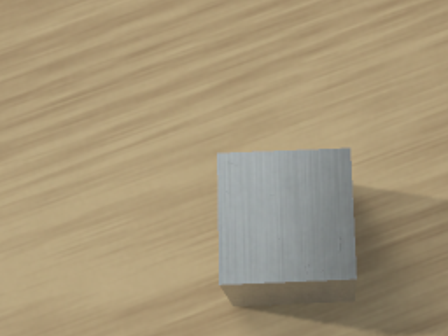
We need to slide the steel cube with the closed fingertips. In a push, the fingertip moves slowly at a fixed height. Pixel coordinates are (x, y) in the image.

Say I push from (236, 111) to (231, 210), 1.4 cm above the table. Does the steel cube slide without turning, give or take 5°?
No.
